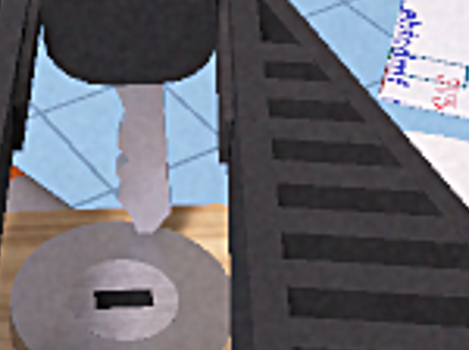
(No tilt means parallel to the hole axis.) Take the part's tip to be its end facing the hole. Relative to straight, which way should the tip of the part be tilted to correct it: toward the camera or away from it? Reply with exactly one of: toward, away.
toward
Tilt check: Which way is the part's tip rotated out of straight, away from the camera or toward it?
The tip is rotated 6° away from the camera.
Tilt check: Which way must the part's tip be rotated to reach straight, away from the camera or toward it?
The tip must be rotated 6° toward the camera.
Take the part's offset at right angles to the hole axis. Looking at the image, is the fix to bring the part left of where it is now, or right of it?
The fix is to bring it left.
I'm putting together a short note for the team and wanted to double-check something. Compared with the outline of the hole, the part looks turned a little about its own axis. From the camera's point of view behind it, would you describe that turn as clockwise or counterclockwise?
Clockwise
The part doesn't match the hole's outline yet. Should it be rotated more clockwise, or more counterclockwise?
It should be rotated more counterclockwise.
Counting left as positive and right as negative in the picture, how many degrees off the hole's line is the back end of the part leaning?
6°
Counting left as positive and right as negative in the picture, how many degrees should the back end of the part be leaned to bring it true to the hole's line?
-6°
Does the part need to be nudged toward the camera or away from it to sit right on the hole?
Toward it
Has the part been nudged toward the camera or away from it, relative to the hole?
Away from it
